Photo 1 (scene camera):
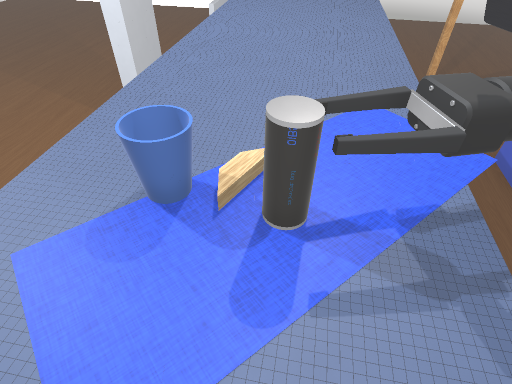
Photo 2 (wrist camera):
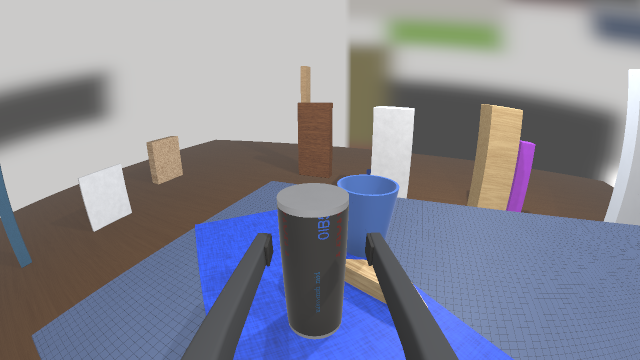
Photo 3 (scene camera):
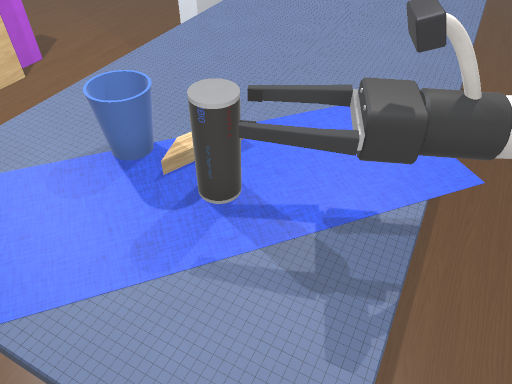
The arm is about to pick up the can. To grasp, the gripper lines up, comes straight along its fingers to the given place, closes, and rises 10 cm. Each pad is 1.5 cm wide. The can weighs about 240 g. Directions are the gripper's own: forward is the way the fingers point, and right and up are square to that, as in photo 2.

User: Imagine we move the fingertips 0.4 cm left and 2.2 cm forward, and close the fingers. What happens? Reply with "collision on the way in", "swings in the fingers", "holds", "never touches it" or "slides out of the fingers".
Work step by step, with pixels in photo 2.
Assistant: Open fingertips: (272, 226) and (355, 226)
Their height above the table: 11.2 cm
Way in: clear.
The fingers overlap it by 1.9 cm from their tips.
Width at the pads: 5.0 cm
Once gripped, the pads press on it about 15° from head-on.
Weight: about 240 g
Center of mass: (313, 268)
The pads can hold that.
Answer: holds
